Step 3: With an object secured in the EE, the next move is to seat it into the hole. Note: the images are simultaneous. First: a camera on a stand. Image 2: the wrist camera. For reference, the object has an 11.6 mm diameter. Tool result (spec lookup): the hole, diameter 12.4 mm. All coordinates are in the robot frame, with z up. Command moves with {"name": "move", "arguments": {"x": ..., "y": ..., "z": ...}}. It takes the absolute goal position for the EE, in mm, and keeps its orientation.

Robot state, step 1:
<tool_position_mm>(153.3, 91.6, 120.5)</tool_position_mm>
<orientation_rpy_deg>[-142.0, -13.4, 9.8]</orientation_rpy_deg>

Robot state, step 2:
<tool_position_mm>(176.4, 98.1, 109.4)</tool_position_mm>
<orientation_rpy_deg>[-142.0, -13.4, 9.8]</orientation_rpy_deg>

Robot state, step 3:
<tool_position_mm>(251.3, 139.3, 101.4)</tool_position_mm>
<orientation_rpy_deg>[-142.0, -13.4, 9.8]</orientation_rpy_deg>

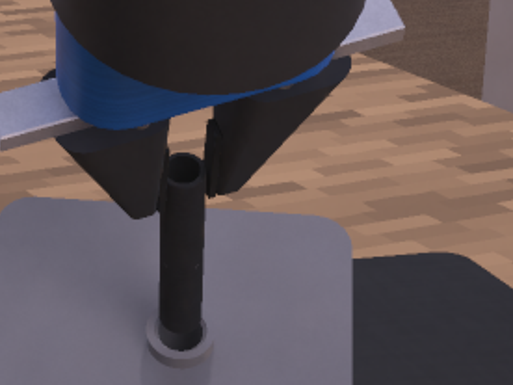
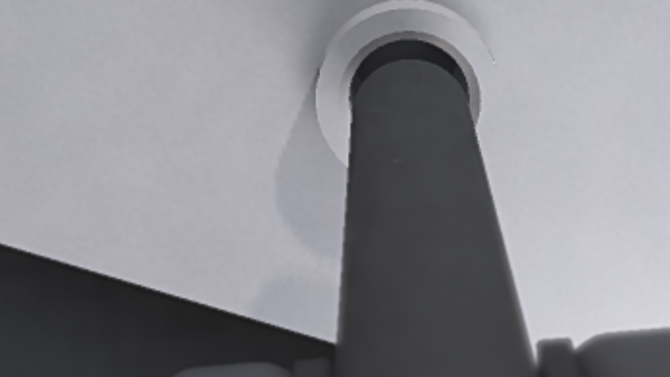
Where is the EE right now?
(251.3, 139.3, 101.4)
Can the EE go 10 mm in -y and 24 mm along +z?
{"name": "move", "arguments": {"x": 251.3, "y": 129.3, "z": 125.4}}
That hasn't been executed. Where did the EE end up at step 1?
(153.3, 91.6, 120.5)
